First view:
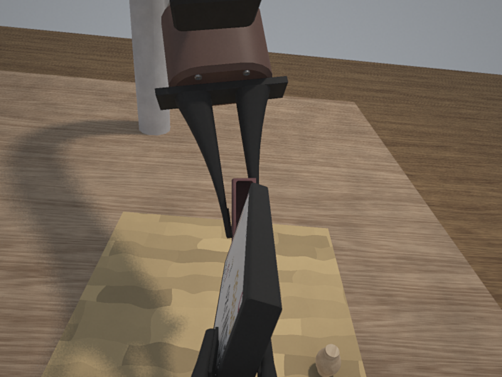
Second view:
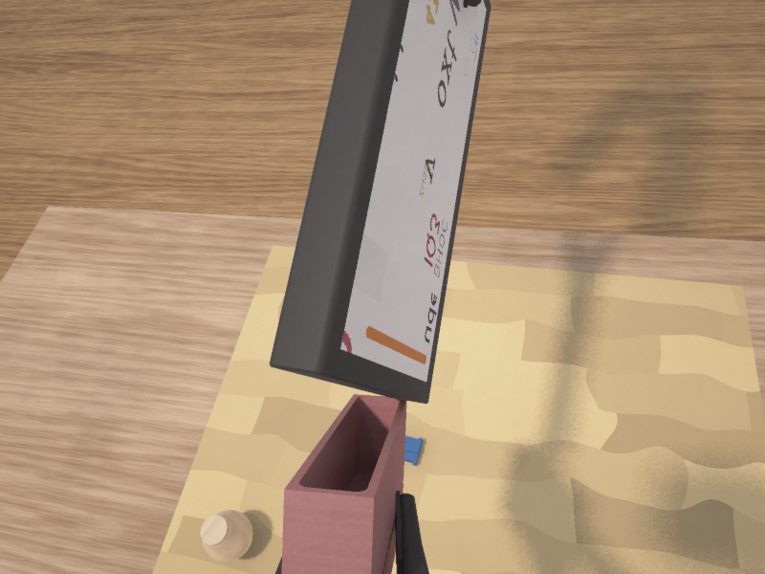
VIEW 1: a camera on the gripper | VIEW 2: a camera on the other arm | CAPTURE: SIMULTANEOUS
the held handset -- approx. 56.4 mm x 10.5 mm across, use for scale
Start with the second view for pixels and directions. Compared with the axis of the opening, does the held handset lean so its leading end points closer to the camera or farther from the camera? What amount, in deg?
closer, 16°
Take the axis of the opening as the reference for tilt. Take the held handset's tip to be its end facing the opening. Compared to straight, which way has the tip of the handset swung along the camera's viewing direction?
Toward the camera
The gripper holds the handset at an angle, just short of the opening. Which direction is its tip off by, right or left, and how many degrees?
Left, 9 degrees
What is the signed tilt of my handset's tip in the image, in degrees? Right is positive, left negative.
-9°
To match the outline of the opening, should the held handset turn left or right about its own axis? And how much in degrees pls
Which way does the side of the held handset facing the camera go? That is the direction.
right, 17°
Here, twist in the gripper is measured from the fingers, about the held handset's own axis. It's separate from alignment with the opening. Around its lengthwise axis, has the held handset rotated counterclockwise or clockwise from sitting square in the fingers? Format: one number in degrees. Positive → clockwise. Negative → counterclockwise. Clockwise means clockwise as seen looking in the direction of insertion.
17
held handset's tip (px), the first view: (245, 227)
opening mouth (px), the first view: (244, 225)
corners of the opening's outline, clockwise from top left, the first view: (235, 180), (253, 180), (253, 271), (236, 271)
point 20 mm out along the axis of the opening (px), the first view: (247, 229)
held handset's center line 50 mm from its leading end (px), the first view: (242, 268)
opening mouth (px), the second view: (361, 432)
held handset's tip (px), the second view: (363, 389)
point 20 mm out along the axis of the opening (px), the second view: (364, 336)
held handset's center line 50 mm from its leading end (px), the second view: (404, 168)
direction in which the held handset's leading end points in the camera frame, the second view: [-0.18, 0.96, -0.22]
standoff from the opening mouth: 9 mm
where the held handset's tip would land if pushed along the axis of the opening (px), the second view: (362, 432)
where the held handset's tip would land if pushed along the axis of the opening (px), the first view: (244, 225)
